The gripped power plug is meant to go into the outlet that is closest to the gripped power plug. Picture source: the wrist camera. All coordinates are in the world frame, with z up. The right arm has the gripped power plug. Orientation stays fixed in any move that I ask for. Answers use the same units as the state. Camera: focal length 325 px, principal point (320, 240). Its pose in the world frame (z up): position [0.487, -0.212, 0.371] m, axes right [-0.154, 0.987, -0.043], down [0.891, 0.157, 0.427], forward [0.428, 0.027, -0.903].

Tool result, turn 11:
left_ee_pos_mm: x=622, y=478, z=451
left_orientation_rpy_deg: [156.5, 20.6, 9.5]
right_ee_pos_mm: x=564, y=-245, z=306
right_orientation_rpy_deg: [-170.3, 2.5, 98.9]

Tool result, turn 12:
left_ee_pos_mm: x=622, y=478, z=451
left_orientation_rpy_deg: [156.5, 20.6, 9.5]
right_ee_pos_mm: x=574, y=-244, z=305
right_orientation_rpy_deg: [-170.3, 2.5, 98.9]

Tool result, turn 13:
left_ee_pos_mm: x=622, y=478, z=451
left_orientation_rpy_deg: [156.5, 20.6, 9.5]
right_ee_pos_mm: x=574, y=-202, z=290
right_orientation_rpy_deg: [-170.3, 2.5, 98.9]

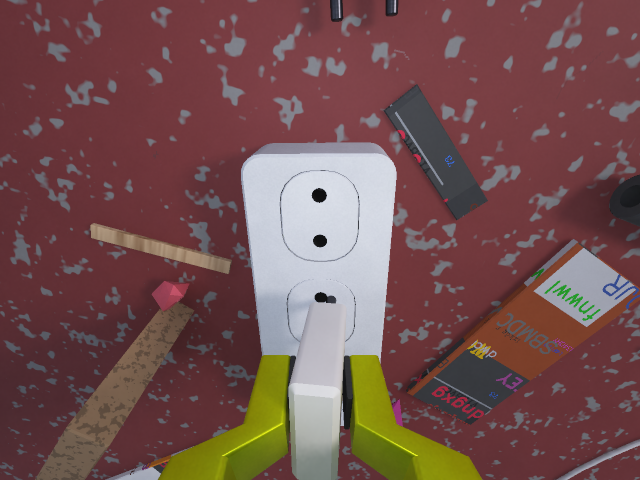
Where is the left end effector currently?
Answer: x=622, y=478, z=451
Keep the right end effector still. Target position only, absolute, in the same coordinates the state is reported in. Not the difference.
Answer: x=574, y=-202, z=290
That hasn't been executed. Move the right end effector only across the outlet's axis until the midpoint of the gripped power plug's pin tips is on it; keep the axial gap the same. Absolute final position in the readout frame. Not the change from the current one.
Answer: x=574, y=-206, z=290
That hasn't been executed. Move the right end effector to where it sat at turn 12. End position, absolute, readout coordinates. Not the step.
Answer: x=574, y=-244, z=305
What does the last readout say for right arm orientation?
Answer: [-170.3, 2.5, 98.9]
